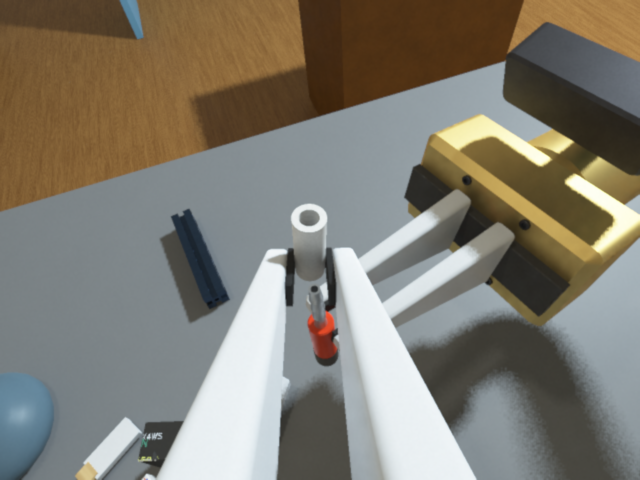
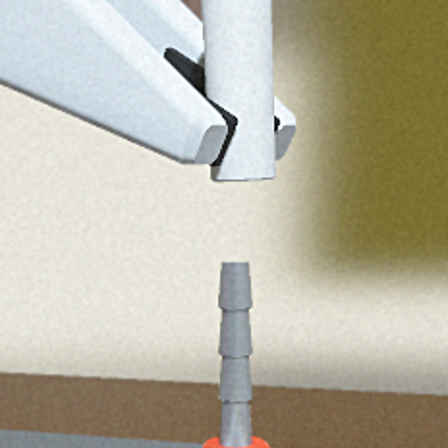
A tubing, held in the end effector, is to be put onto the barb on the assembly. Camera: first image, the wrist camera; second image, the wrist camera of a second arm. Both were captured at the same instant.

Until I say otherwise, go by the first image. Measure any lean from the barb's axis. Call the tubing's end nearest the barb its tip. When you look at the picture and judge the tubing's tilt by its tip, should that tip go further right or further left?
The tip should go further right.
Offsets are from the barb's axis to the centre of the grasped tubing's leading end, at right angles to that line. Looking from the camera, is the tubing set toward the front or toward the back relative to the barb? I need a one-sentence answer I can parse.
It is set toward the back.
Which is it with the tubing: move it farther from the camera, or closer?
Move it closer to the camera, 1.3 mm.
